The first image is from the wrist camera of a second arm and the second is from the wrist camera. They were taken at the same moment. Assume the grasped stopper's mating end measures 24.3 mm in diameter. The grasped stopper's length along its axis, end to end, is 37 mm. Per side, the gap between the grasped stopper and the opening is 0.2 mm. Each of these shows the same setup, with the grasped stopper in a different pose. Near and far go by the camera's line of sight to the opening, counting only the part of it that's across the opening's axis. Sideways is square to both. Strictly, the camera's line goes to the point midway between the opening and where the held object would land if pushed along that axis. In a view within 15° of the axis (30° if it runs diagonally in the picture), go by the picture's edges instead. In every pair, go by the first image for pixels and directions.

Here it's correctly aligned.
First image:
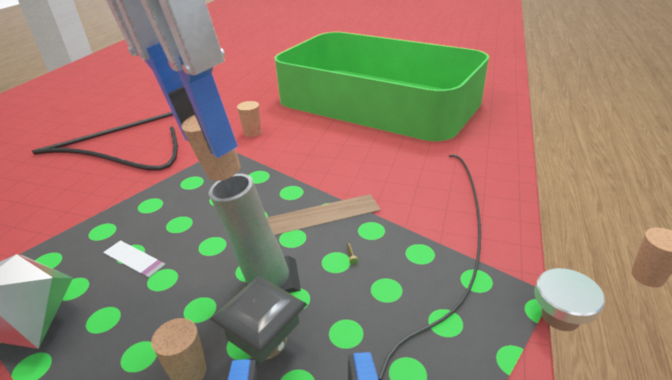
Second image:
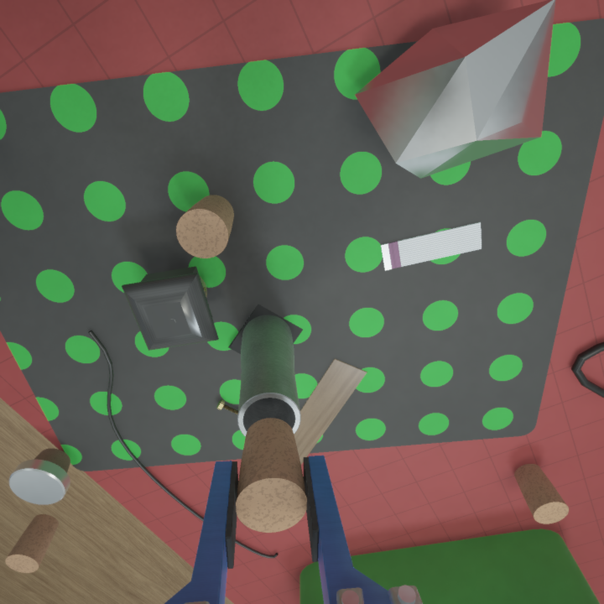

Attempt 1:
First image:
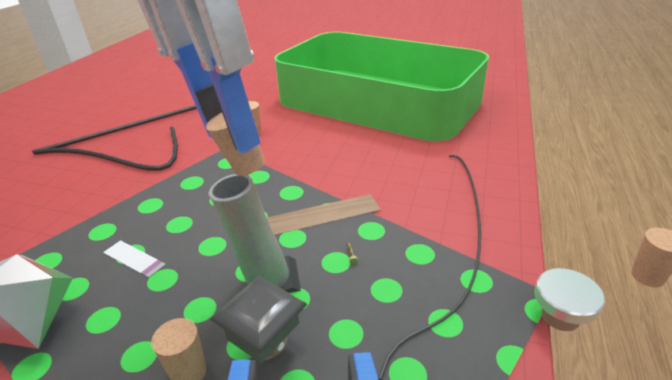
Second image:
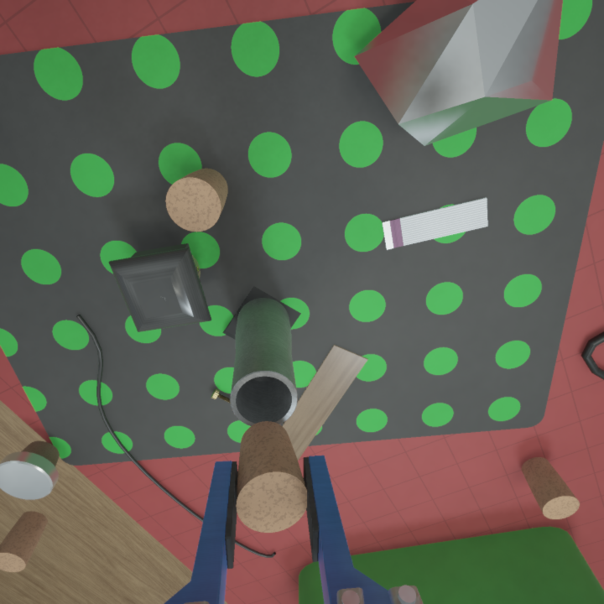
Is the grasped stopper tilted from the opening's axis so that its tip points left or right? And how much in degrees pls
Right, 6°
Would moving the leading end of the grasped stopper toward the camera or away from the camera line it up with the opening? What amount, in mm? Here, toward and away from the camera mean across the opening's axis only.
Toward, 7 mm

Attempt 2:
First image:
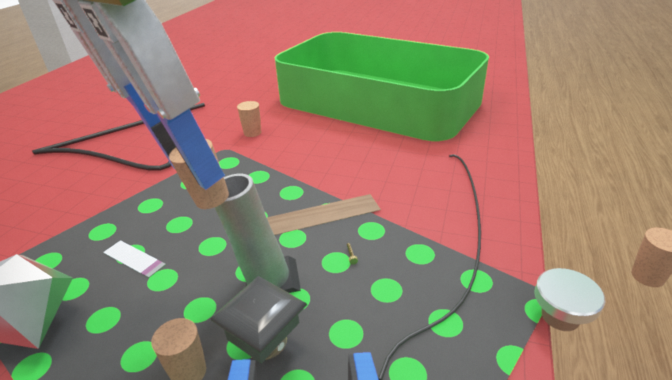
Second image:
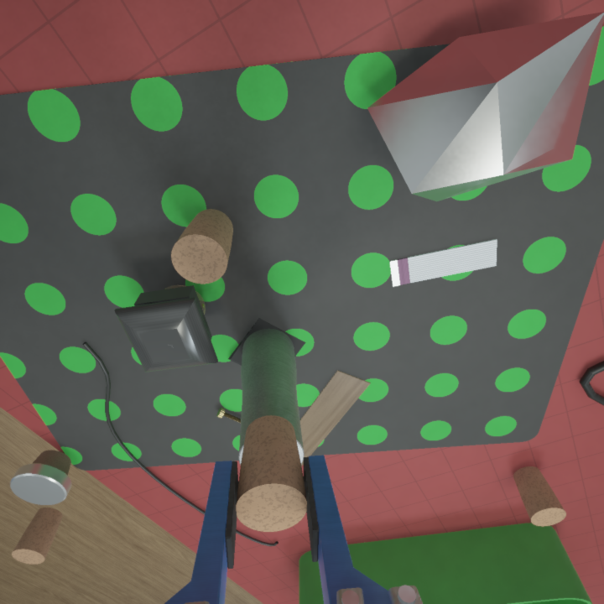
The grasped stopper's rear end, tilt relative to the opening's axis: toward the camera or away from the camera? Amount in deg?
0°
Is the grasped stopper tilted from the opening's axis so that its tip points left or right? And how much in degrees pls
0°
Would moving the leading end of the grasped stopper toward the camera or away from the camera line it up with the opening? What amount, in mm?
Away, 5 mm

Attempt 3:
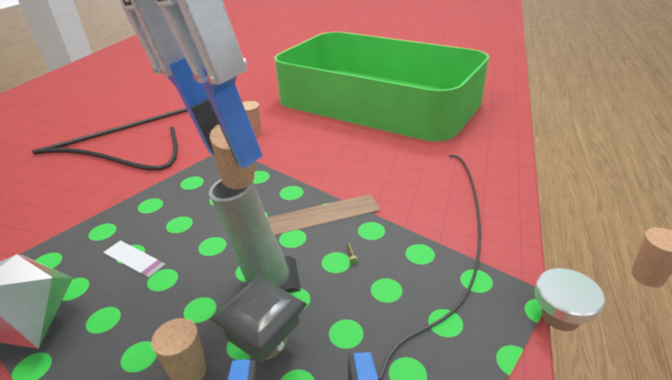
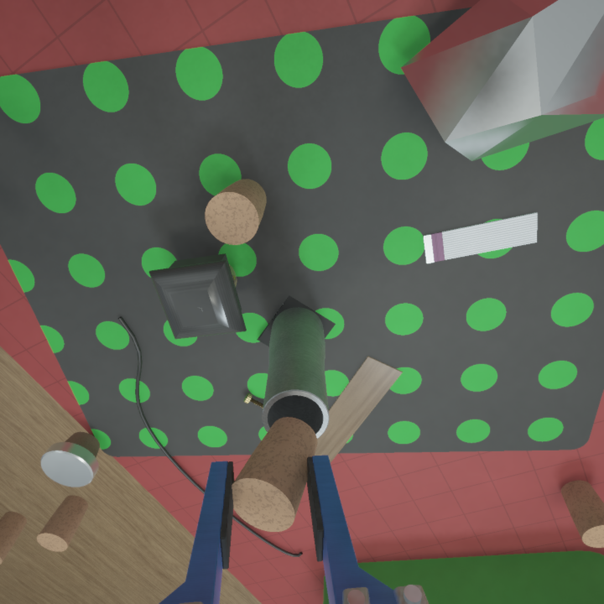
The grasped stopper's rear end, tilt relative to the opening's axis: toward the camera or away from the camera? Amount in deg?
Toward, 16°
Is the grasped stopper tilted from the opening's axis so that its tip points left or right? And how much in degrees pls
Left, 9°
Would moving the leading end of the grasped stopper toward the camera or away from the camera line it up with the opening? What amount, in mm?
Toward, 2 mm

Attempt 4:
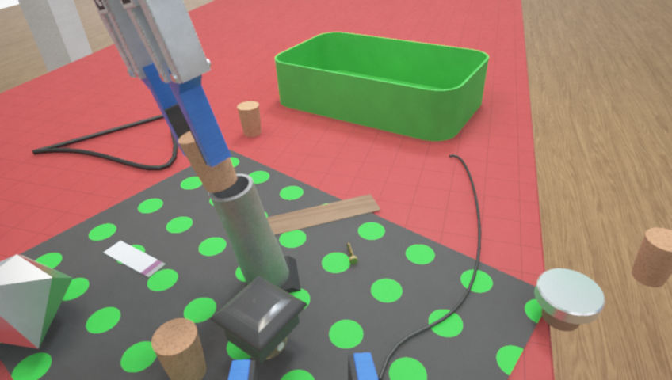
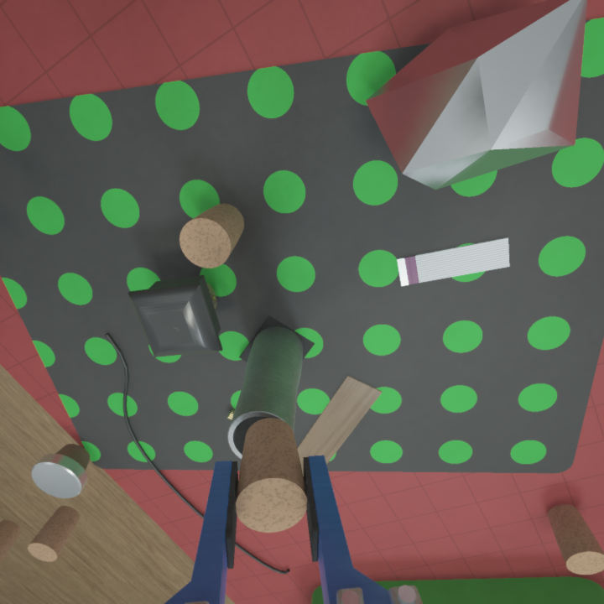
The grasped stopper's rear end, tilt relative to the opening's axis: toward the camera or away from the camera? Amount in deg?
Away, 7°
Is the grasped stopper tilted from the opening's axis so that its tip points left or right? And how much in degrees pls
Right, 2°
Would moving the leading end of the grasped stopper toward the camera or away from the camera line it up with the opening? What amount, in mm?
Toward, 3 mm
